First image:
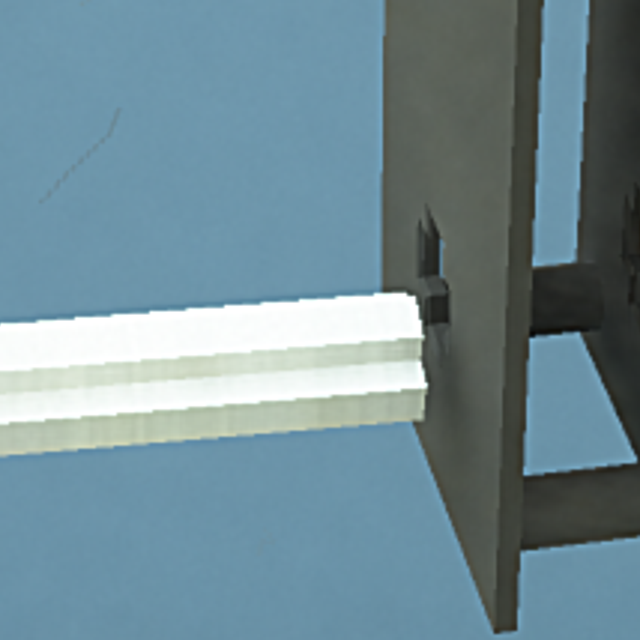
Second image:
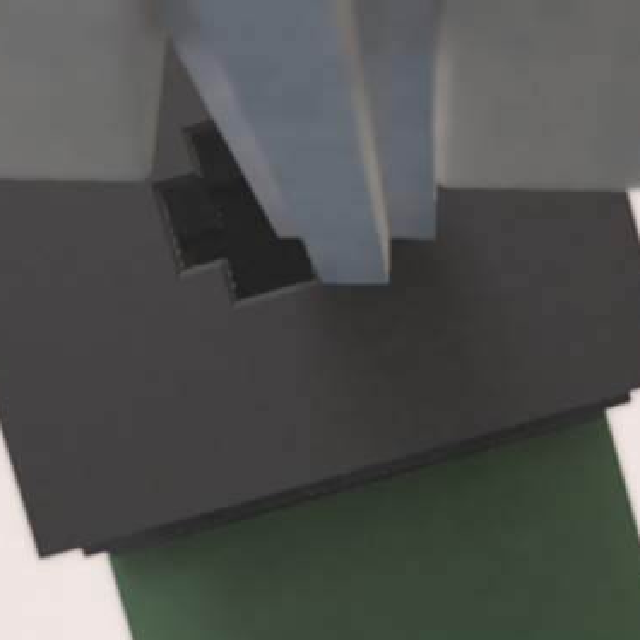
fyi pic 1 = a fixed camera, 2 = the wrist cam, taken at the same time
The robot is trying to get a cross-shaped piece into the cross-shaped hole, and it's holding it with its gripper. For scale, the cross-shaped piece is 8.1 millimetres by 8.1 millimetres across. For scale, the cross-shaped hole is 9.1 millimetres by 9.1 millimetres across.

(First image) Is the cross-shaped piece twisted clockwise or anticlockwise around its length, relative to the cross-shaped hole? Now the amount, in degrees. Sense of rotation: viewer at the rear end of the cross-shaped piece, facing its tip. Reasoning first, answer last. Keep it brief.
Across its tip, its midline runs from (405,309) to (424,403)
Matched to the cross-shaped hole, that would run from (404,322) to (425,390)
So it's rolled about 17° clockwise
Answer: Clockwise, 17°
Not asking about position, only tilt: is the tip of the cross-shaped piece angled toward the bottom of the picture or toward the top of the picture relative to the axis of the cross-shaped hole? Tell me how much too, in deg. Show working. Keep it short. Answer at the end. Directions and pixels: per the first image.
Tip at (414,356)
20 mm back along its center line: (116,380)
If it were straight, that would be at (118,388)
The difference has a component of 8.1 px toward the top of the picture
At about 15.36 px/mm, that's 8.1 / 15.36 = 0.5 mm
Its rear end leans asin(0.5 / 20) = 1° that way, so its tip points toward the bottom of the picture
Answer: Down, 1°
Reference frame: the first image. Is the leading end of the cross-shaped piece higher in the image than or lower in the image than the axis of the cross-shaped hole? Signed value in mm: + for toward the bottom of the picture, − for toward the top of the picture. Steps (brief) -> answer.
Tip at (414,356), cross-shaped hole at (433,285)
Gap along the axis ≈ 2.4 mm
Pushed straight in, it lands at (450,352)
Its miss has a component of 67.8 px toward the bottom of the picture
Scale that way ≈ 15.08 px/mm
Offset = 67.8 / 15.08 = 4.5 mm
Answer: +4.5
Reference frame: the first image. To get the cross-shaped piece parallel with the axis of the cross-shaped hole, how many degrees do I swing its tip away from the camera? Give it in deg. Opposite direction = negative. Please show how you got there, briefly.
If it were straight, the cross-shaped piece would be seen about 79° from end-on
It's seen about 81° from end-on
Its rear end leans 81 - 79 = 2° further from the camera, so its tip points nearer to the camera
Answer: +2
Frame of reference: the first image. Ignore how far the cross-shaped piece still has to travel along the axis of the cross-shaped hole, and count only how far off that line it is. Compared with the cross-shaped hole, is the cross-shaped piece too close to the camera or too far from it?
Too close
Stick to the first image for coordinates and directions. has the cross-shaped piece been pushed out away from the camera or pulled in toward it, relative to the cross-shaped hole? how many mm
pulled in toward the camera, 3.3 mm
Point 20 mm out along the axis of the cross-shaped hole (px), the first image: (140,317)
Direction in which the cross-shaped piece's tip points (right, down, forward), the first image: [0.98, -0.11, 0.15]
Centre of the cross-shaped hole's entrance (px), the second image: (252,205)
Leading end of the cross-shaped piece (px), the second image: (357,204)
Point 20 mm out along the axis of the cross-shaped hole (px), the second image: (221,104)
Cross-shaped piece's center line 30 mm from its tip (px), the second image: (314,30)
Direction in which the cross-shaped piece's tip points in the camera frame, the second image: [0.04, -0.08, 1.00]
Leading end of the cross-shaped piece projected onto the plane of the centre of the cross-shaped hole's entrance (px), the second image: (357,213)
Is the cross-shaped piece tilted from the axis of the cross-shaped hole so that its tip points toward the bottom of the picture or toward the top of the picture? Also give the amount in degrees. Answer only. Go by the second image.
Up, 1°
